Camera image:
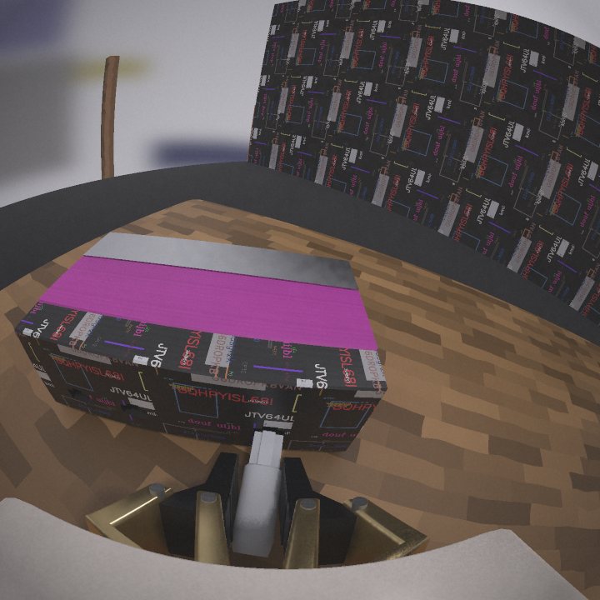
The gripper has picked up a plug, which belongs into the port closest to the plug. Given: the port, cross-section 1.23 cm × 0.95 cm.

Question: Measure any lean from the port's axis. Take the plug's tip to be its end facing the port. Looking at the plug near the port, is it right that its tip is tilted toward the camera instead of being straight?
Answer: Yes
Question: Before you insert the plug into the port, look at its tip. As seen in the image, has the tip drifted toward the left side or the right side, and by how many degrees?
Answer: The right side, 6 degrees
